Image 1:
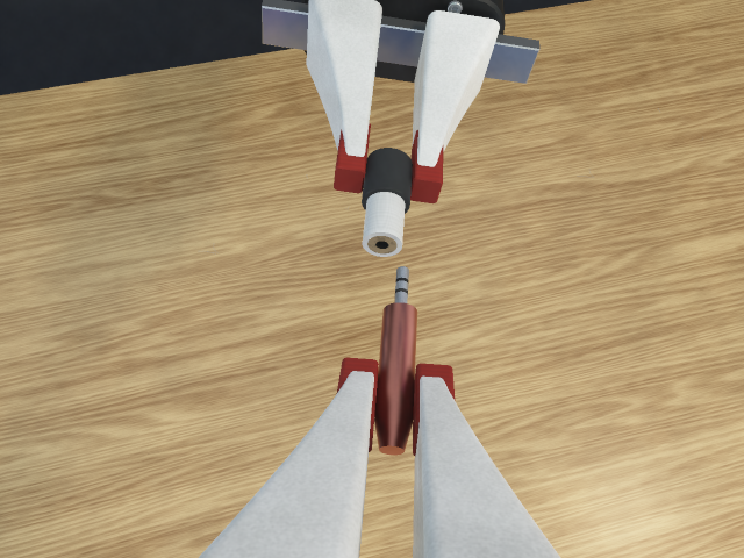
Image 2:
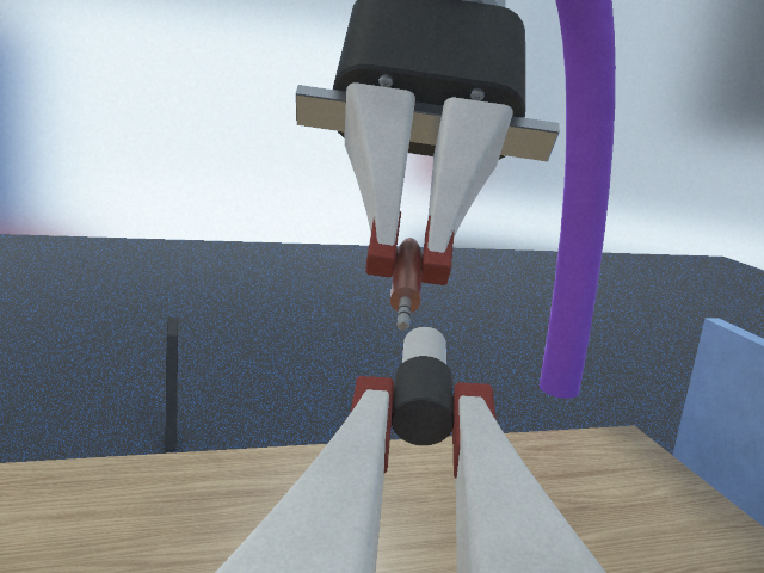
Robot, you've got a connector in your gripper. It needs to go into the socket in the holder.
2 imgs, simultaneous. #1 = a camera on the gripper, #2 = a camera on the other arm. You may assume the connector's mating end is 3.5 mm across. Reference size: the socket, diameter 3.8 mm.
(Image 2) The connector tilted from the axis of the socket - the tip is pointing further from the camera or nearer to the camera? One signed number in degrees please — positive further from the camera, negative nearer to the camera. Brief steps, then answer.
Tip at (403, 326)
50 mm back along its center line: (409, 247)
If it were straight, that would be at (409, 247)
The difference has a component of 0.0 px further from the camera
At about 2.6 px/mm, that's 0.0 / 2.6 = 0.0 mm
Its rear end leans asin(0.0 / 50) = 0° that way
Final answer: 0

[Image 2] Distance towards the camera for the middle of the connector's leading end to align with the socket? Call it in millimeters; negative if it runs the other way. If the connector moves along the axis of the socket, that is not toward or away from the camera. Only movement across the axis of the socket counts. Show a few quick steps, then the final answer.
Image 2: tip at (403, 326), socket at (424, 344)
Image 1: tip at (403, 268), socket at (382, 244)
Let g be the gap along the axis, d the offset away from image 2's camera, and s the offset to the right in image 2
s ≈ -6.3 mm
In image 2 it looks 5.0 mm out along the axis: 0.56 g - 0.83 d - 0.03 s = 5.0
In image 1 it looks 6.0 mm out along the axis: 0.8 g + 0.6 d - 0.05 s = 6.0
Solving: g = 7.6 mm, d = -0.7 mm
Final answer: -0.7

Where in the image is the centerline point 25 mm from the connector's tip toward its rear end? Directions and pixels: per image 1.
(398, 348)

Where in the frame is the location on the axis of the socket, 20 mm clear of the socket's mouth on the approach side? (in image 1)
(377, 304)

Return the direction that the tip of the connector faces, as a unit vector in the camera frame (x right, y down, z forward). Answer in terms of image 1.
[0.07, -0.82, 0.57]

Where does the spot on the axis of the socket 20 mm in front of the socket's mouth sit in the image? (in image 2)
(426, 306)

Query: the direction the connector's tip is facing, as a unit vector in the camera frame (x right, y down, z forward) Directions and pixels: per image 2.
[-0.06, 0.48, -0.87]

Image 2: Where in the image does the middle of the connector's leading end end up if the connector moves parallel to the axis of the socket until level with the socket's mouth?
(401, 341)

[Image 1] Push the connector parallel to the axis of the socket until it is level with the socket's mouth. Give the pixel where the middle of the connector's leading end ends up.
(404, 246)
